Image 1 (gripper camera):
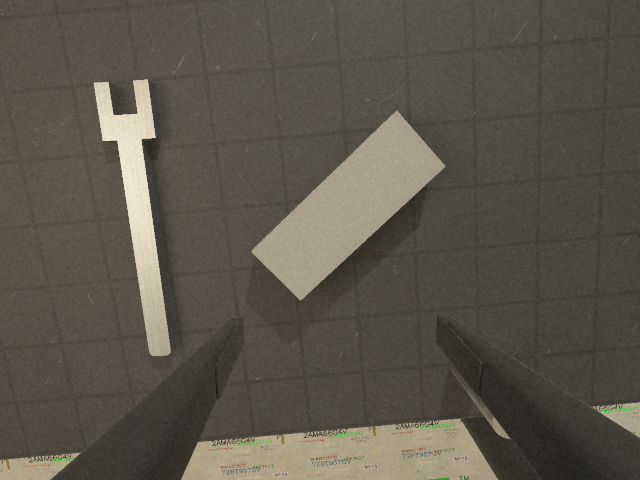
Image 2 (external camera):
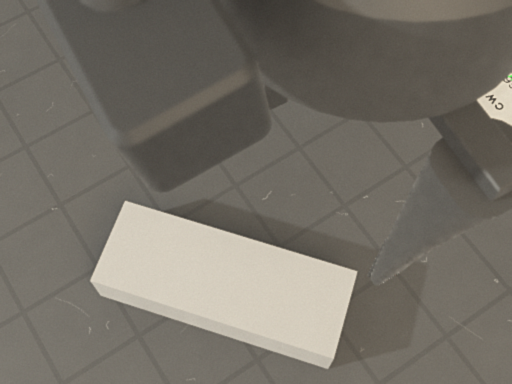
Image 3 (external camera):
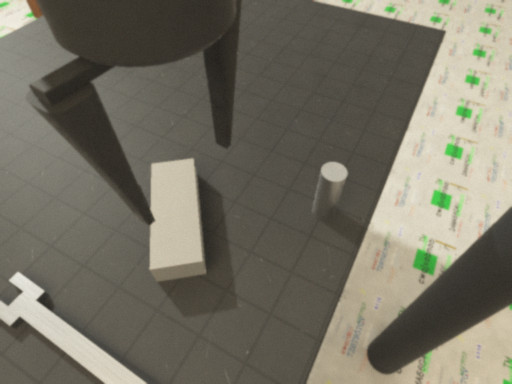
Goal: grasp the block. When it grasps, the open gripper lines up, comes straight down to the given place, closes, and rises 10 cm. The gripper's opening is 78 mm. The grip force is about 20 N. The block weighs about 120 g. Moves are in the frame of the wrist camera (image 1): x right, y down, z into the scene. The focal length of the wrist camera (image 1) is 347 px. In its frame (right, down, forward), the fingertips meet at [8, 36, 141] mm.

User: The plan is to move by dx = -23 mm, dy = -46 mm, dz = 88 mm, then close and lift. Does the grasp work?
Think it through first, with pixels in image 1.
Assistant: Open fingertips: [238, 224] and [356, 224]
Their height above the table: 10 mm
Way in: a finger hits the block at [360, 218].
Answer: No.
